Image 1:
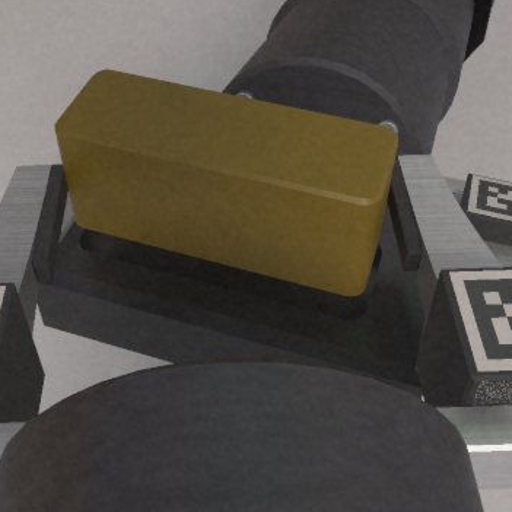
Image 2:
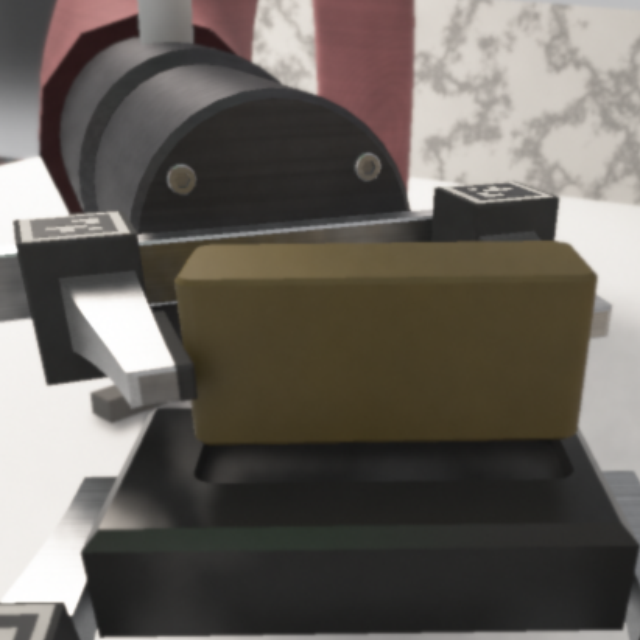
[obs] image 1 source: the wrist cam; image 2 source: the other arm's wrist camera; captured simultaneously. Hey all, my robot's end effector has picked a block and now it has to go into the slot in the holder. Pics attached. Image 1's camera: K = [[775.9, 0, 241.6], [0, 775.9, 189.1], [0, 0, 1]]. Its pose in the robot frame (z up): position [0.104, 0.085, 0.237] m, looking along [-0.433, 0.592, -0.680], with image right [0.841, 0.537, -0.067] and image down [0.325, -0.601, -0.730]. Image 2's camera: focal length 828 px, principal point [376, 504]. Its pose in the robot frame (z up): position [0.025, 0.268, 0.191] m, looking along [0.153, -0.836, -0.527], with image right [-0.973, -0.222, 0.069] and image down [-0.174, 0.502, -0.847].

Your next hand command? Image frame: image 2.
It's lined up and straight, so slide it straight in.
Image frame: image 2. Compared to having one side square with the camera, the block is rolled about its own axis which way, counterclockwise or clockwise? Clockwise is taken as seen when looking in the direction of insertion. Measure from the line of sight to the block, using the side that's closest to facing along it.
Counterclockwise
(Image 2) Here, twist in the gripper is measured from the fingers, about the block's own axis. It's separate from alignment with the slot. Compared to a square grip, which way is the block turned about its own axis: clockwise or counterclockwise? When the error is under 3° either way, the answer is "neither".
Clockwise
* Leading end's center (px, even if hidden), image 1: [226, 225]
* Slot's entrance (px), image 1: [229, 245]
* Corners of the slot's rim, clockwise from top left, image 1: [117, 178], [385, 242], [363, 324], [73, 247]
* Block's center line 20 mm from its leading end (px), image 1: [225, 140]
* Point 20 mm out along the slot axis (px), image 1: [227, 164]
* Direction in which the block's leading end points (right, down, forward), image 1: [0.00, 0.71, 0.71]
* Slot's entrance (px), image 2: [383, 449]
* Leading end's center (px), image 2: [385, 415]
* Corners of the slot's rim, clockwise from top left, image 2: [210, 422], [550, 419], [578, 479], [189, 483]
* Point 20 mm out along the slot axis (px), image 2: [383, 317]
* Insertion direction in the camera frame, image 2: [0.00, 0.85, 0.52]
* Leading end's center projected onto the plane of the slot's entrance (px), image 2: [385, 448]
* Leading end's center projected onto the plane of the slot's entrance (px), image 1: [227, 245]
